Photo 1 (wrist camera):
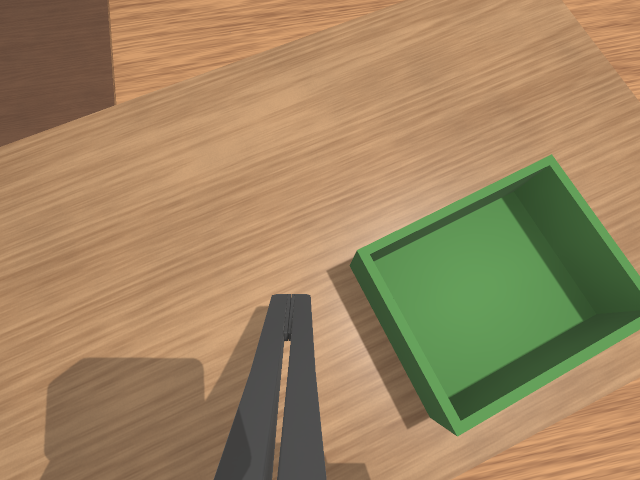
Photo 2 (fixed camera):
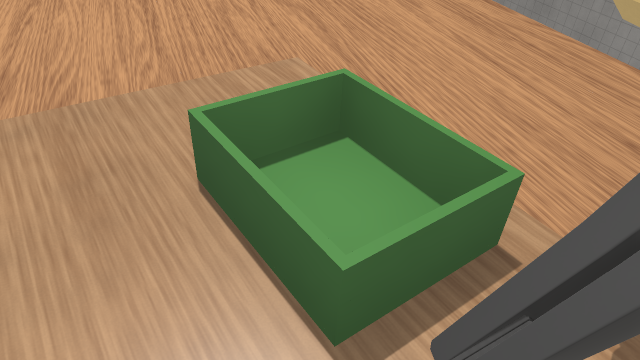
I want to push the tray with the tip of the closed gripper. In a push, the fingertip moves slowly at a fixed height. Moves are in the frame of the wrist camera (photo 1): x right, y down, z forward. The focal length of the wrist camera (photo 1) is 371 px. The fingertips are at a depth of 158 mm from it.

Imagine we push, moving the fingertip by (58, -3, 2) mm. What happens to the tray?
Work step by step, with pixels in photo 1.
The push goes from (291, 297) to (426, 289).
In photo 1, it goes mostly right.
The center of mass is at (485, 288). Projected to the push's height, it's at (499, 284).
The push's line passes through the center of mass.
Pushing right, through the center of mass, slides it with almost no turn.
Answer: It slides along with almost no turn.
